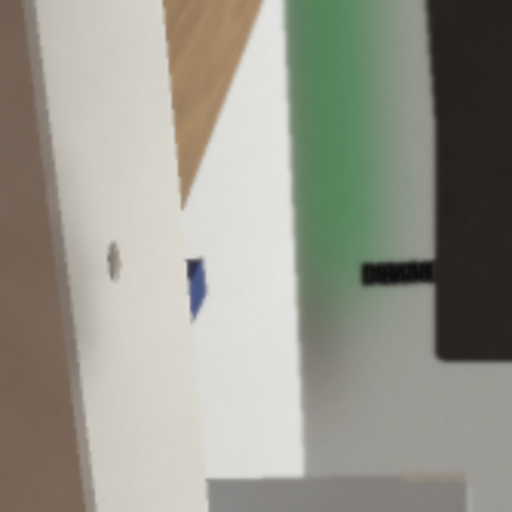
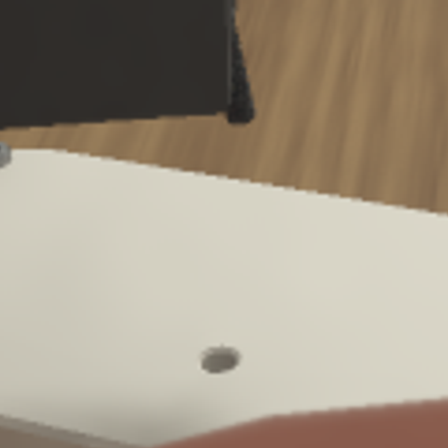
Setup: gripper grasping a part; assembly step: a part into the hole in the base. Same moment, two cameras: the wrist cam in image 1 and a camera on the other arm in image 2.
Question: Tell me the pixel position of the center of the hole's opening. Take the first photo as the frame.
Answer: (114, 261)
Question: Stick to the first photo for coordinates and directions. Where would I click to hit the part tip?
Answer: (362, 274)
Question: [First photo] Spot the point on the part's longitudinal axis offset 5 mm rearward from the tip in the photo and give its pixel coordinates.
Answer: (405, 273)
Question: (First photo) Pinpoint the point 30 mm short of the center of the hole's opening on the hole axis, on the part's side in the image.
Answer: (386, 254)
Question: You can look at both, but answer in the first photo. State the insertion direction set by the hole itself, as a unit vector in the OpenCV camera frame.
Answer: [-1.00, 0.02, 0.02]
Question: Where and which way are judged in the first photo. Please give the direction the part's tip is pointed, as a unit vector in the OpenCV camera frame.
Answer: [-0.98, 0.03, 0.21]
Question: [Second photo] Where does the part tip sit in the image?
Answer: (241, 117)
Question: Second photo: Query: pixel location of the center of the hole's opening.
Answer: (219, 359)
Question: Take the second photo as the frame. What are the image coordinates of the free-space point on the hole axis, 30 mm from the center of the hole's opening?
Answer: (195, 102)
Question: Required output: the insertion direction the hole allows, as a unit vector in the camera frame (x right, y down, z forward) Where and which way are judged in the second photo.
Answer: [-0.05, 0.80, 0.60]
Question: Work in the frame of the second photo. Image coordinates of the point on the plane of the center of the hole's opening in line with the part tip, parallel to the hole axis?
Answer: (259, 346)
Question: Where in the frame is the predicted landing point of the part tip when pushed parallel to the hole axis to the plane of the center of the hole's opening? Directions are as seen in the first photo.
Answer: (125, 280)
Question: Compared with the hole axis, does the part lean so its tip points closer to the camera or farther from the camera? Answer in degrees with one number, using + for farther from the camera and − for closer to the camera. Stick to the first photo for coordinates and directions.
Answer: 11
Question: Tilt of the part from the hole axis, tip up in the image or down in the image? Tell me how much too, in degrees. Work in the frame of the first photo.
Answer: Down, 1 degree
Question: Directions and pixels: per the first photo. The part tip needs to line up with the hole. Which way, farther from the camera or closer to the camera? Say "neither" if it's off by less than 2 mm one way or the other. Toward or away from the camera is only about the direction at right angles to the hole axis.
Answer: Closer
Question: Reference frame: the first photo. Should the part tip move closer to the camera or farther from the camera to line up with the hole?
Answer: Closer
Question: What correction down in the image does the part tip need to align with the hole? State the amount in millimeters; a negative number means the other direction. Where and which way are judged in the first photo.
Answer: -2.2
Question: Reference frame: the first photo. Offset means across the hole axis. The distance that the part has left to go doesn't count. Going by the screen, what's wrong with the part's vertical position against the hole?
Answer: It's low
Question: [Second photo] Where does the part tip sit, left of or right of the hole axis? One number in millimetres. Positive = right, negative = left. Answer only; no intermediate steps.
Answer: 4.3
